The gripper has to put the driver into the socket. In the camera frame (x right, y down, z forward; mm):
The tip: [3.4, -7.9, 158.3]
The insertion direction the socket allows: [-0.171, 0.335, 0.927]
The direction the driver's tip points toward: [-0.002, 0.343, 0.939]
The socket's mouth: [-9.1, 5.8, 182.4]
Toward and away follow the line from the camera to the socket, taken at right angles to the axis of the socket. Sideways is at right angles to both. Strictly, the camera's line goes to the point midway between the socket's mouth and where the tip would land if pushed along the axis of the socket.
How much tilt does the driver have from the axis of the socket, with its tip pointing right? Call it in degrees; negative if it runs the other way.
9
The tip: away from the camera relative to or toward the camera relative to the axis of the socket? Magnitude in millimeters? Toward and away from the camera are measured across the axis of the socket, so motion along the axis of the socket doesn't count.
Away, 7.2 mm
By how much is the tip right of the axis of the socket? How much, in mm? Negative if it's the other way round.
5.3
